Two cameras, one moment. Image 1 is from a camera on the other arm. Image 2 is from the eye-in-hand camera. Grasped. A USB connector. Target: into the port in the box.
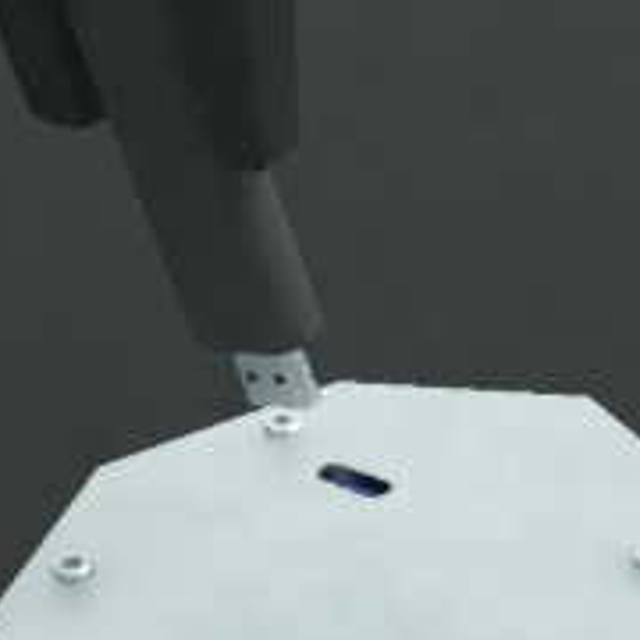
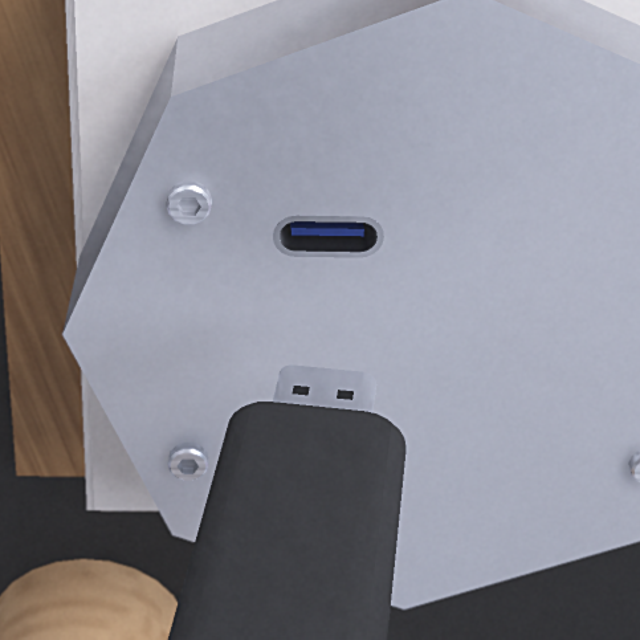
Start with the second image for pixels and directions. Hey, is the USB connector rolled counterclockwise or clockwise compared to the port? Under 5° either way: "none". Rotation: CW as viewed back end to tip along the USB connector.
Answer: none
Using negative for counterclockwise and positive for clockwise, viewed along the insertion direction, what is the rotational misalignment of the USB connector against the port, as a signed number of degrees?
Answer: -2°
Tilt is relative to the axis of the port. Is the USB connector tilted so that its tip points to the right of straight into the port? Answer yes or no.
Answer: yes
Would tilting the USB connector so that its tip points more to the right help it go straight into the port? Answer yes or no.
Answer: no
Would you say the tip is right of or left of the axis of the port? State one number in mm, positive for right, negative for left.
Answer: -1.4
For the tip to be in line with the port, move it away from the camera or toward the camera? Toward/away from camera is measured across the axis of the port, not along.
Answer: Toward
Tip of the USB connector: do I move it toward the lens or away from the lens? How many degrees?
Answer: Away from the lens, 2°
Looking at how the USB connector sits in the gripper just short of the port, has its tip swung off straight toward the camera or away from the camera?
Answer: Its tip has swung 2° toward the camera.
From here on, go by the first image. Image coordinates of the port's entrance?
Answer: (353, 480)
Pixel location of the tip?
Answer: (285, 402)
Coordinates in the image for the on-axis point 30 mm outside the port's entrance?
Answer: (309, 201)
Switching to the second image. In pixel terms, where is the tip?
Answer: (327, 377)
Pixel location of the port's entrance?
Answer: (328, 236)
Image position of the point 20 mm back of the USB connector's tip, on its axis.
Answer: (292, 562)
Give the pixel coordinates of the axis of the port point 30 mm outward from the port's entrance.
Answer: (355, 457)
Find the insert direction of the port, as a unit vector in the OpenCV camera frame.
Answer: [-0.02, -0.44, 0.90]
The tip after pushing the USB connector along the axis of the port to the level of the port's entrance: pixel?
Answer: (319, 297)
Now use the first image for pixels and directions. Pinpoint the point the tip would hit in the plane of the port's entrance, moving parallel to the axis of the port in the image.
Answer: (305, 511)
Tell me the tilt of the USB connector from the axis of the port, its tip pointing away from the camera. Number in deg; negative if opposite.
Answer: -5
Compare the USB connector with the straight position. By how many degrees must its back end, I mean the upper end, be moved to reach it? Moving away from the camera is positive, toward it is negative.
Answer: -5°
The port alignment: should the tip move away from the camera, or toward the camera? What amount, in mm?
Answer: Away, 4.1 mm
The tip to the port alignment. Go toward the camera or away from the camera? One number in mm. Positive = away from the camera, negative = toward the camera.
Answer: 4.1
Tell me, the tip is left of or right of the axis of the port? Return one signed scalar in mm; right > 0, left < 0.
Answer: -5.2
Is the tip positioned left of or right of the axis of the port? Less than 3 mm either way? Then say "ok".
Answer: Left
